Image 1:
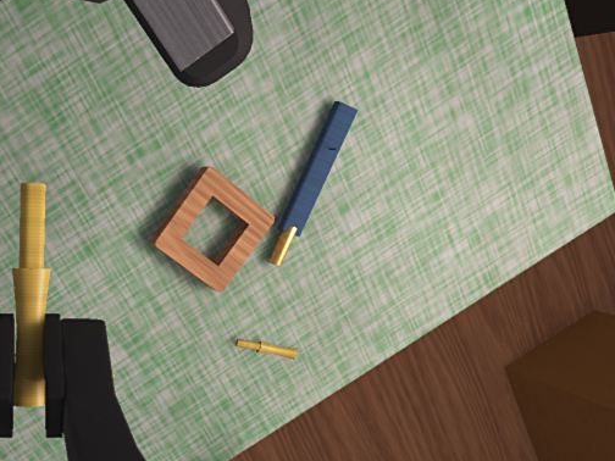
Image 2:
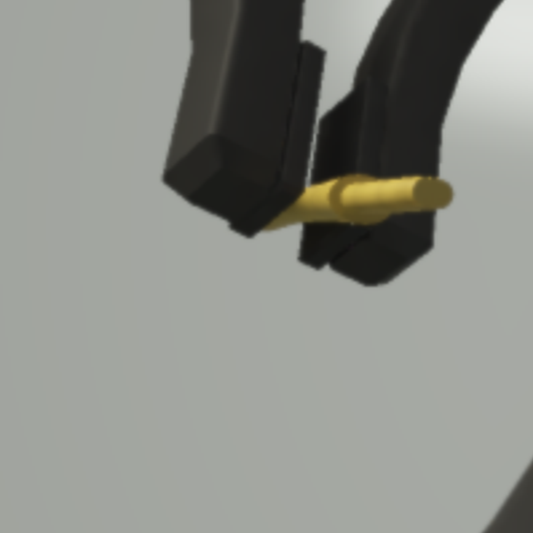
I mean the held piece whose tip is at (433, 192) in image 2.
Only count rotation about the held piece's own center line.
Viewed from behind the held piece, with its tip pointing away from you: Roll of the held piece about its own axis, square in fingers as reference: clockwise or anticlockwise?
clockwise
